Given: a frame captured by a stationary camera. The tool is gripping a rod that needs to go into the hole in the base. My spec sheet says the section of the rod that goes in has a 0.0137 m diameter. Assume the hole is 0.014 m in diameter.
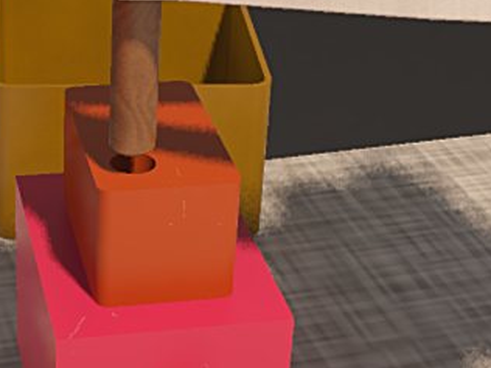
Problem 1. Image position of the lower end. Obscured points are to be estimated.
(132, 146)
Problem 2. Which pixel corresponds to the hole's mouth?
(132, 163)
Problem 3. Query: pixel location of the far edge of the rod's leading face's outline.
(132, 137)
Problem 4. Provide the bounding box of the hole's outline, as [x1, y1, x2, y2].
[109, 152, 156, 174]
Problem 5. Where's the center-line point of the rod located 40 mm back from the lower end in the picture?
(136, 23)
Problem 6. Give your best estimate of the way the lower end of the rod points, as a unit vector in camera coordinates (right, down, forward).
[-0.04, 0.84, 0.53]
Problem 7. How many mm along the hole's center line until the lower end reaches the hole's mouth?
8.4 mm
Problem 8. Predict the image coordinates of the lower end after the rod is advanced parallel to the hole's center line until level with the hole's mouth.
(131, 172)
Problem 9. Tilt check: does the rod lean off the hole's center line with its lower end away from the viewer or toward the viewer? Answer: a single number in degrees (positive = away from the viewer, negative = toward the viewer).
+4
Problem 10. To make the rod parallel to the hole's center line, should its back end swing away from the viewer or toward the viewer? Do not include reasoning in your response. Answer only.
away
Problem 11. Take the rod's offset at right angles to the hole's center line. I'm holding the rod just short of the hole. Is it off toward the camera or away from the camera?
It's off toward the camera.
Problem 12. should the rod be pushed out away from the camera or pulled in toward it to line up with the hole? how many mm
pushed out away from the camera, 5.9 mm
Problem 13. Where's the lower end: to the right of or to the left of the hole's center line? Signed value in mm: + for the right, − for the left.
-0.4
